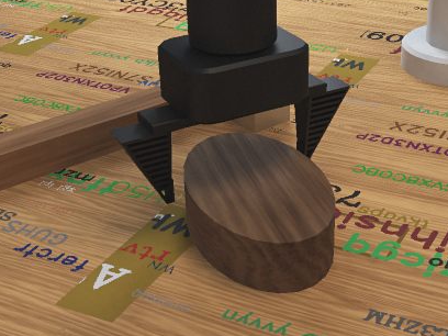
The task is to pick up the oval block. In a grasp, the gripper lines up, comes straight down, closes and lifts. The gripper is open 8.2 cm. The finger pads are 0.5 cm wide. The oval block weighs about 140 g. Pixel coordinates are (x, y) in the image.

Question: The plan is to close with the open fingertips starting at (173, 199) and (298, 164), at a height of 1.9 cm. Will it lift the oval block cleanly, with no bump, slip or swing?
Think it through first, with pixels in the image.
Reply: Way in: clear.
The fingers overlap it by 1.1 cm from their tips.
Width at the pads: 7.2 cm
Once gripped, the pads press on it about 10° from head-on.
Weight: about 140 g
Center of mass: (257, 205), 2.4 cm horizontally from the middle of where it's gripped
The pads can hold that.
Answer: Yes
